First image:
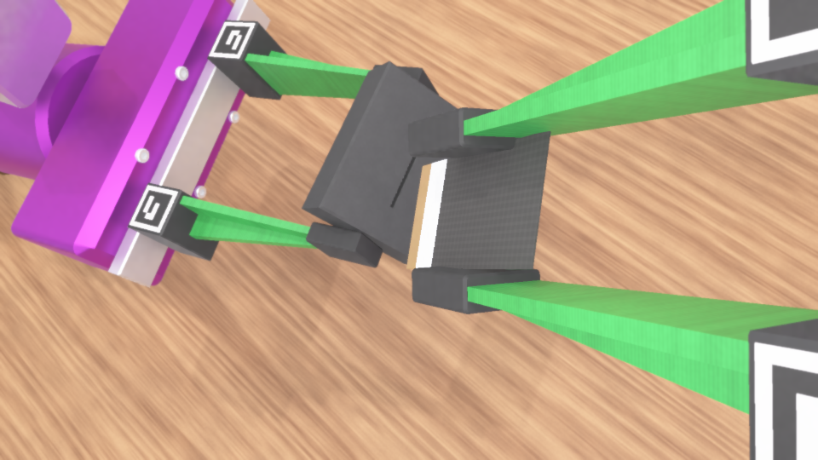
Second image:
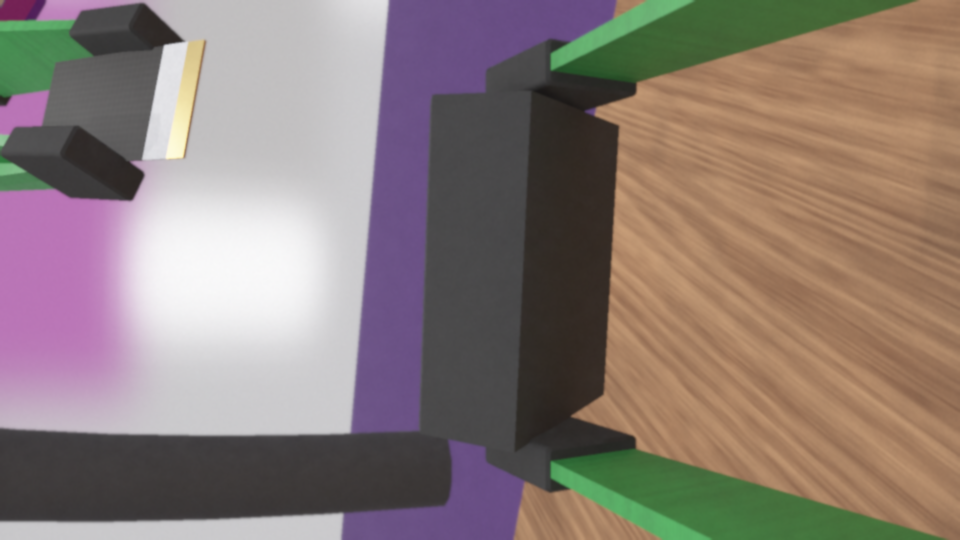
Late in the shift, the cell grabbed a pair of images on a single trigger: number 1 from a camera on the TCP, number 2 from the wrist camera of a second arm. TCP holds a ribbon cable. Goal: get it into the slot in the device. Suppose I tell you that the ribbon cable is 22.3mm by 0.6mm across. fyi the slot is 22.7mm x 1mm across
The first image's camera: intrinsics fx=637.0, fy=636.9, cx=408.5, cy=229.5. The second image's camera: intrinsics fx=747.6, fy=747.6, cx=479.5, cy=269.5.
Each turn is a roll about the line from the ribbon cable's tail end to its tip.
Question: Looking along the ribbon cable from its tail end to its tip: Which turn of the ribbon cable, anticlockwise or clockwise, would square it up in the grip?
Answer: Anticlockwise
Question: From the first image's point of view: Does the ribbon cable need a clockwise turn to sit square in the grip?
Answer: No
